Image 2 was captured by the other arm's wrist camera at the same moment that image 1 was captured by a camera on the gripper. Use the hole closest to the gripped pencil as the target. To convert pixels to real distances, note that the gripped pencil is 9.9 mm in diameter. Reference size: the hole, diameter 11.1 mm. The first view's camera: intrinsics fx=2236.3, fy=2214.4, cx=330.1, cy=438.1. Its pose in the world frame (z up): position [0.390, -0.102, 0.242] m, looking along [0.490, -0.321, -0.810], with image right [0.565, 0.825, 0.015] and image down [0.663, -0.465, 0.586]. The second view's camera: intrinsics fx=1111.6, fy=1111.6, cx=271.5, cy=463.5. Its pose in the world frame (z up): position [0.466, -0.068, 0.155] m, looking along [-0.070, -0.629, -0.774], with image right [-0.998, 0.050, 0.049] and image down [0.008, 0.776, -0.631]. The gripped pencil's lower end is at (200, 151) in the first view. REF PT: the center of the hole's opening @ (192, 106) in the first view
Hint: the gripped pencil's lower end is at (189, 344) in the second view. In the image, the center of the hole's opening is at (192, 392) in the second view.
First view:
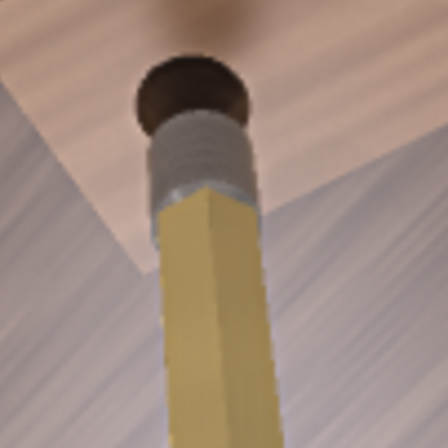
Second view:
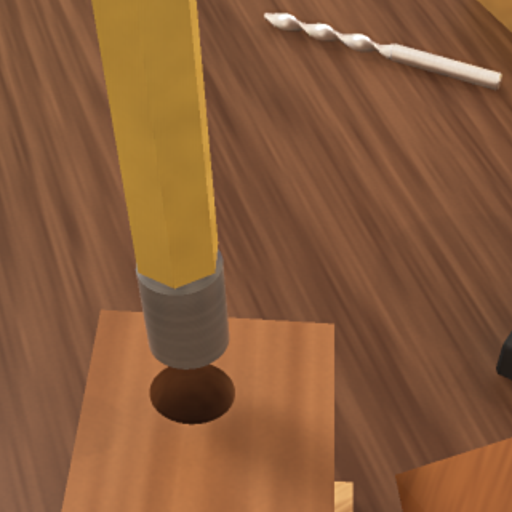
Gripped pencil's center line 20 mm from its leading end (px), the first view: (210, 271)
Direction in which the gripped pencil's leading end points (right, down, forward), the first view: [-0.09, -0.62, 0.78]
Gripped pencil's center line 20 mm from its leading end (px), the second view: (173, 217)
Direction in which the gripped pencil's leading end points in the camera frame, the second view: [0.03, 0.60, 0.80]
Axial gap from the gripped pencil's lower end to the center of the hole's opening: 0.0097 m
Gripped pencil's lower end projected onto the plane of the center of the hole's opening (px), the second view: (190, 398)
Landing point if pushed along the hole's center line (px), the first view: (203, 103)
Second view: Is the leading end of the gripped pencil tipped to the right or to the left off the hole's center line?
Right
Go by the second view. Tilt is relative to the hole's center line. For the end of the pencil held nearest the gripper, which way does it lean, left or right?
left
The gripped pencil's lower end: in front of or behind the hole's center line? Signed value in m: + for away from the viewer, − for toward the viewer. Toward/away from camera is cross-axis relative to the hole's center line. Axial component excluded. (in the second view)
-0.0011
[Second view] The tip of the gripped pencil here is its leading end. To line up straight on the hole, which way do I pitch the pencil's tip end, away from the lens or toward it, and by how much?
Toward the lens, 2°
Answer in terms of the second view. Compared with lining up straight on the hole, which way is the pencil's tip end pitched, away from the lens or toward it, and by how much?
Away from the lens, 2°
